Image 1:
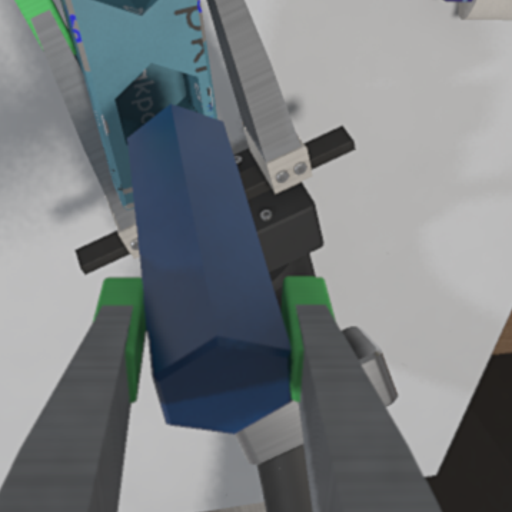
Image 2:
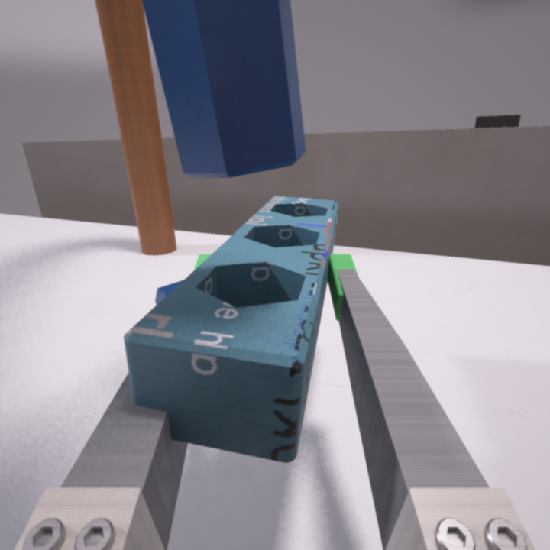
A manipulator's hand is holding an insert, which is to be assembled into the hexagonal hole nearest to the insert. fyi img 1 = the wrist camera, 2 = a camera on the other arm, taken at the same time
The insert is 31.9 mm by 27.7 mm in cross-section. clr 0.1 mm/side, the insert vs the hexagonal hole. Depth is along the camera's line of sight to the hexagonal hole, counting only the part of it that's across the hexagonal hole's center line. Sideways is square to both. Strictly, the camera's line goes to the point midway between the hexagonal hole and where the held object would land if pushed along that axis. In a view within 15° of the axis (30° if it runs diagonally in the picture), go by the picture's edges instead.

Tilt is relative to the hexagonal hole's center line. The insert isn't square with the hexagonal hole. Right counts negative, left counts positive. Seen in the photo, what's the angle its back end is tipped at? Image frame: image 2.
10°

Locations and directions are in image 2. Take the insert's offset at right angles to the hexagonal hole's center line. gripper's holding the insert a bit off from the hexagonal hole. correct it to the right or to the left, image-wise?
to the right

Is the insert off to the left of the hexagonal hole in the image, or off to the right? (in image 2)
It's off to the left.

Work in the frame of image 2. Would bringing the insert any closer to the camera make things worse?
No

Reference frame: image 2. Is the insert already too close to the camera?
No

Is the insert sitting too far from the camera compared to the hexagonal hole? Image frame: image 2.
Yes
